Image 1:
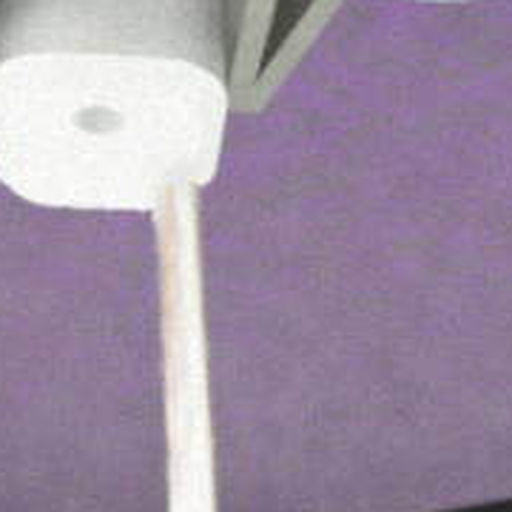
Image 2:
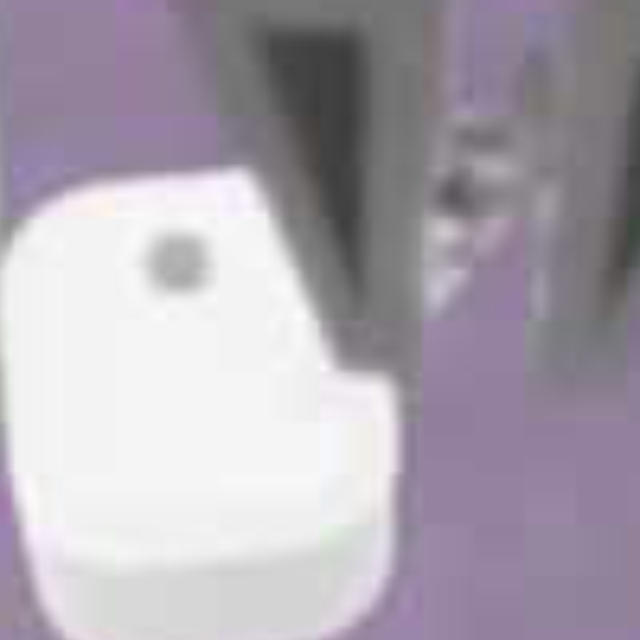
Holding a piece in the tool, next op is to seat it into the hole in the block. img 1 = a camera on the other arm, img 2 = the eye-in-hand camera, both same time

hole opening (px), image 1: [99, 120]
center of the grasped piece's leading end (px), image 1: [176, 181]
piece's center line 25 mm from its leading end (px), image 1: [192, 490]
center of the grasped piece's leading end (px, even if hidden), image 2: [323, 380]
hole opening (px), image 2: [178, 263]
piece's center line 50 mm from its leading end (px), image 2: [482, 172]
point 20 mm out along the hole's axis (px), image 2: [160, 71]
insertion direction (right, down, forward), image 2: [-0.13, 0.49, 0.86]
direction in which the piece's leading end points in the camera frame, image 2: [-0.27, 0.22, 0.94]
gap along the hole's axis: 0.6 mm
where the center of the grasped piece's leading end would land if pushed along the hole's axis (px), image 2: [323, 385]
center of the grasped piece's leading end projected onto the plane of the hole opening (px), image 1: [176, 175]

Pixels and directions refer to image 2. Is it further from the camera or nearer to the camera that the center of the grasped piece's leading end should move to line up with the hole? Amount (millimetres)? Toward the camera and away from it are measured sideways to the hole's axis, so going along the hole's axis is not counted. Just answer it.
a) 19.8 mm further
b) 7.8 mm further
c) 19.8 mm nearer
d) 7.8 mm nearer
b

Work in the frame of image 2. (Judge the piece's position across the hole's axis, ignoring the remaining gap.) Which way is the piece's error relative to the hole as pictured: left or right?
Right

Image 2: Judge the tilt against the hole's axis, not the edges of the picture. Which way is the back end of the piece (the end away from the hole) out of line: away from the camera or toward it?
Toward it

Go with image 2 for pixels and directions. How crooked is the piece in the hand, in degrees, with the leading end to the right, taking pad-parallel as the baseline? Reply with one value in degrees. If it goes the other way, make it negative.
-9

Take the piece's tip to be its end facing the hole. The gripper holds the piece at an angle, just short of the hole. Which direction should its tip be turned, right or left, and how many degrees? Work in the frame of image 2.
Right, 6 degrees

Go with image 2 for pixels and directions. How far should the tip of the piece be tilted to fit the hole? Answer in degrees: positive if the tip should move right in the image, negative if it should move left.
+6°

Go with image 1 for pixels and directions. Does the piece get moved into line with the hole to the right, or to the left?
left

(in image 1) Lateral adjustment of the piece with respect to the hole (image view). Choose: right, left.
Left

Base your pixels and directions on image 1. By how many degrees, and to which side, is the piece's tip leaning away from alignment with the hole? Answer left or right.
5 degrees, left

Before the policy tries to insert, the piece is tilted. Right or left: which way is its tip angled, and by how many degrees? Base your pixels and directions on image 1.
Left, 5 degrees
